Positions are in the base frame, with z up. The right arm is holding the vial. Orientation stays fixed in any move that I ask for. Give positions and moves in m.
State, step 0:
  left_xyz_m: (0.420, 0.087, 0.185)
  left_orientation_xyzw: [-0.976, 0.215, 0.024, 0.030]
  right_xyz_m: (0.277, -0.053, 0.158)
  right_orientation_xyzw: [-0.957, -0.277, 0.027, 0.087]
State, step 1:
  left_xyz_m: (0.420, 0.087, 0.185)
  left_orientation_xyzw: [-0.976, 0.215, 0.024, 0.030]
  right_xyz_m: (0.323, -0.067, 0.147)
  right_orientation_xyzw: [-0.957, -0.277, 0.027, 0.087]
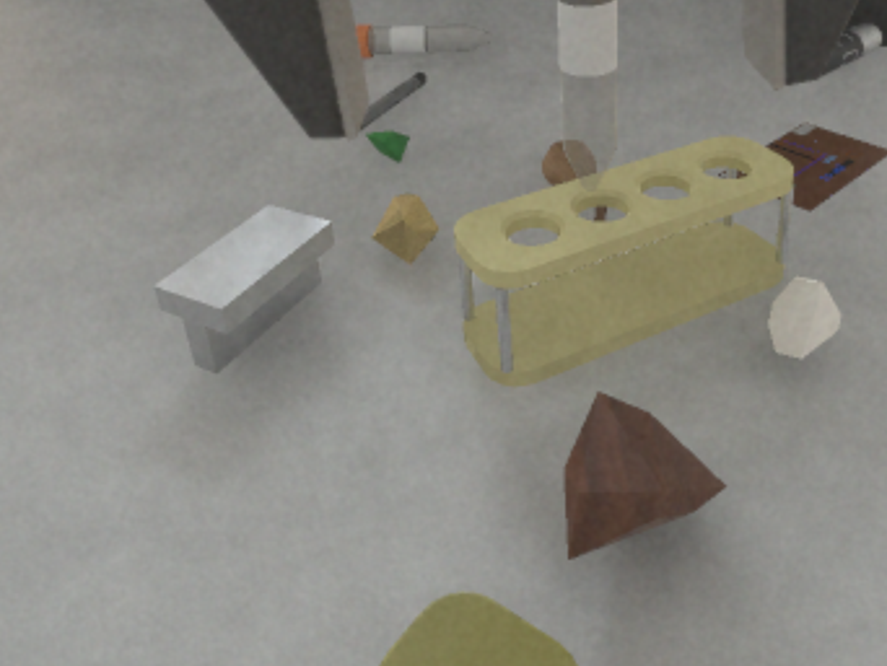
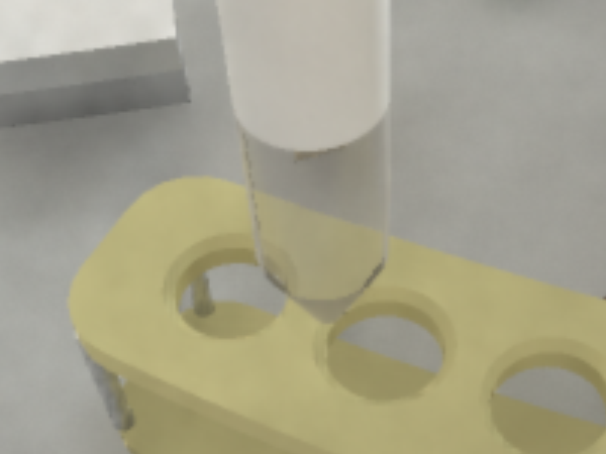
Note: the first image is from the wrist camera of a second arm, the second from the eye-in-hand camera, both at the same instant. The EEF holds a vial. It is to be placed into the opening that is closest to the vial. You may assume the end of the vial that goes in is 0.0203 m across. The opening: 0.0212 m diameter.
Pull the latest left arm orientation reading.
[-0.976, 0.215, 0.024, 0.030]
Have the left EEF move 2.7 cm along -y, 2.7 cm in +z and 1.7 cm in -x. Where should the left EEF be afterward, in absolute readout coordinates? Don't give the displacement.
(0.403, 0.060, 0.212)
